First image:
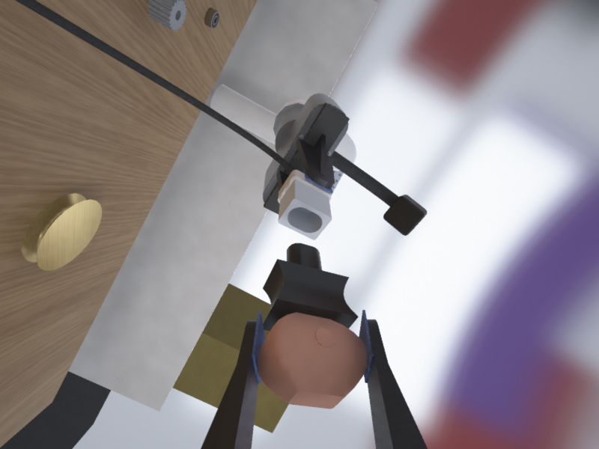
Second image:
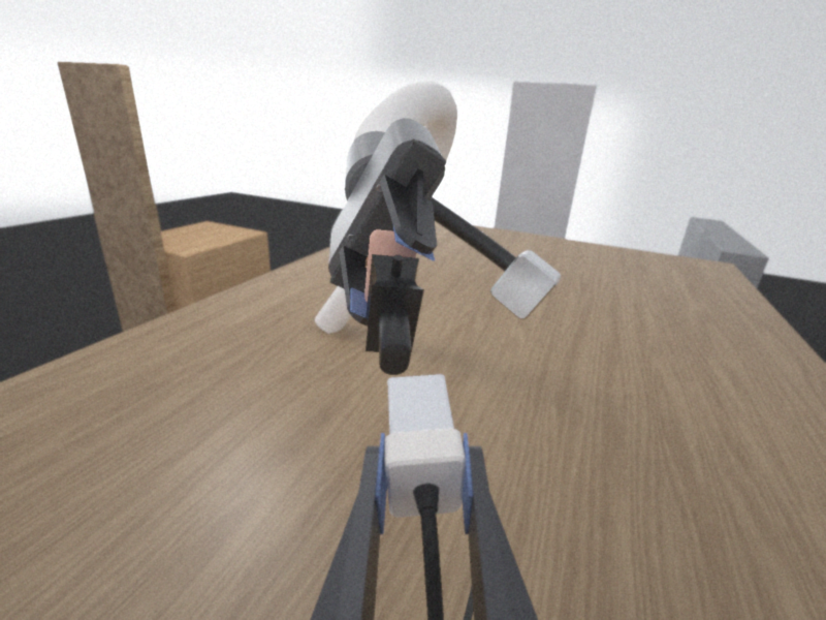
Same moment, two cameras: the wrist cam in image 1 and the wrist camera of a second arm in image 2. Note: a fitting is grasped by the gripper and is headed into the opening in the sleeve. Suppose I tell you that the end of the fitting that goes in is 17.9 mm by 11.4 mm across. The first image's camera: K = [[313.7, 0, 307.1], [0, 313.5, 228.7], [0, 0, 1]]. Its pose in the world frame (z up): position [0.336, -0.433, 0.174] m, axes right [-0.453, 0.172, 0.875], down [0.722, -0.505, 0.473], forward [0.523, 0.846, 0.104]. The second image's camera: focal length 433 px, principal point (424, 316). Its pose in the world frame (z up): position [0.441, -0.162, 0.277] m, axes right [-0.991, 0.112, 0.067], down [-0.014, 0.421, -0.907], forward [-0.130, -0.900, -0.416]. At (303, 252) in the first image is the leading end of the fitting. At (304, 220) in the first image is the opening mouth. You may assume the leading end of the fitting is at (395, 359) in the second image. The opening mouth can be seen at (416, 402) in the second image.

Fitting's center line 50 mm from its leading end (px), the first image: (310, 337)
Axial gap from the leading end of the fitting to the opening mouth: 19.0 mm
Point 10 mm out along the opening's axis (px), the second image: (414, 381)

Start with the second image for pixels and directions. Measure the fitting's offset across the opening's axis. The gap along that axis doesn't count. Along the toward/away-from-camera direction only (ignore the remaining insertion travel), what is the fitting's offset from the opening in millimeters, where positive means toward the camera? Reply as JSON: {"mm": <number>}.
{"mm": 2.8}

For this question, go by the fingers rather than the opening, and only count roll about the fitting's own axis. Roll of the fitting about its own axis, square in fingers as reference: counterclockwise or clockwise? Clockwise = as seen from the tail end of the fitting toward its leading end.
Clockwise
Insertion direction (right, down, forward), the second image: [0.09, 0.60, -0.79]

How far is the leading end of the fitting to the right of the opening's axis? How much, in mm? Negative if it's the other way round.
-6.3

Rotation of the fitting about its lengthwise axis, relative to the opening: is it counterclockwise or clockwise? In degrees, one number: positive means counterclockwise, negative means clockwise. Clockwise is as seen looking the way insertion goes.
9
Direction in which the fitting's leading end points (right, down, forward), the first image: [-0.07, -0.62, 0.78]
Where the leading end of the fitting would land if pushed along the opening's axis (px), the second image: (397, 398)
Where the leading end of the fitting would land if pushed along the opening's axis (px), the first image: (302, 230)
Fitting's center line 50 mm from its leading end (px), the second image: (390, 280)
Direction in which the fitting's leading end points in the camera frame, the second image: [0.09, 0.65, -0.75]
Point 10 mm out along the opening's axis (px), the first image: (305, 231)

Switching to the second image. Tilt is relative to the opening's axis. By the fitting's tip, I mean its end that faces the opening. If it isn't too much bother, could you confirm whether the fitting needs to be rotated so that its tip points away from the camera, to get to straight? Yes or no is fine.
No

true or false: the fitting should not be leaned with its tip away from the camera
true

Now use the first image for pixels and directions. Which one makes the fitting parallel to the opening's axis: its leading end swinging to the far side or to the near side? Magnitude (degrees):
Far side, 2°

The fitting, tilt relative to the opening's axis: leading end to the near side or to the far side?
Near side

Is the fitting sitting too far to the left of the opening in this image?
Yes

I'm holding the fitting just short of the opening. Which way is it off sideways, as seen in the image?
Left.
